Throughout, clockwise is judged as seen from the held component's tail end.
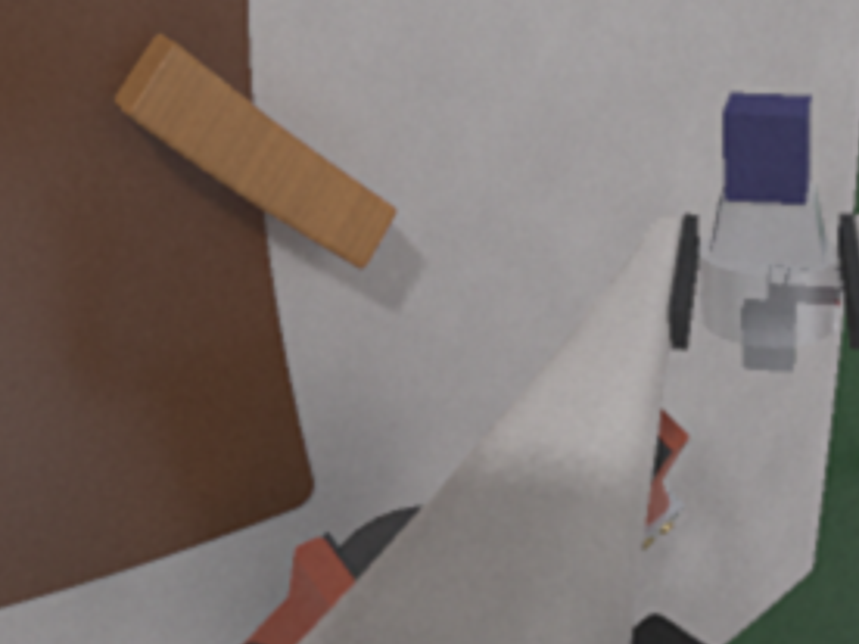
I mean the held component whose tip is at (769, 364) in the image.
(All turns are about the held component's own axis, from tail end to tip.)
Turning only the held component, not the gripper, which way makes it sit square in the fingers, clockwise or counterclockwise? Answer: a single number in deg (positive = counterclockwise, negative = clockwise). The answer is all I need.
+7
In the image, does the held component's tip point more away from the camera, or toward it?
Away
